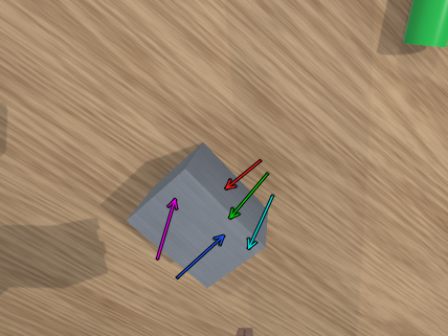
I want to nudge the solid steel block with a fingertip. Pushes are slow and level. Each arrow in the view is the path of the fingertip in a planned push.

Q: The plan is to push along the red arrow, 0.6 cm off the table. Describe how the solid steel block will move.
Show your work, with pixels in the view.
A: The push goes from (260, 160) to (226, 188).
In the view, it goes mostly left.
The center of mass is at (205, 214). Projected to the push's height, it's at (210, 201).
The push's line passes through the center of mass.
Pushing left, through the center of mass, slides it with almost no turn.
Answer: It slides along with almost no turn.
